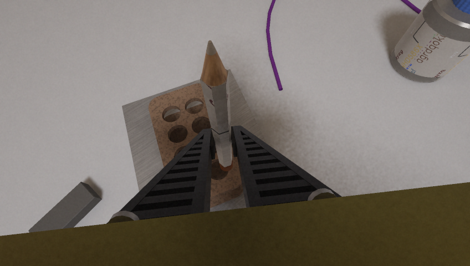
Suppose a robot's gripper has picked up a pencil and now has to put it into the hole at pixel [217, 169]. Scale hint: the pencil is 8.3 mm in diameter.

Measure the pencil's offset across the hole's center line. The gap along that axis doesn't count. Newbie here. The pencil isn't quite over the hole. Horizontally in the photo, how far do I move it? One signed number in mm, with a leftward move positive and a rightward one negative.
+6 mm

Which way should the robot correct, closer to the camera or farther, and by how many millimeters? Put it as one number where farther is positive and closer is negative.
+4 mm

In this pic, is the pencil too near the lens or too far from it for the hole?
Too near

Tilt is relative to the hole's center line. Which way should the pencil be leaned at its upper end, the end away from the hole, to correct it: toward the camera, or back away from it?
Back away from it

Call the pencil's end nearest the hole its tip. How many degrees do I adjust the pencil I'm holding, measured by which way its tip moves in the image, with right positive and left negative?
2°
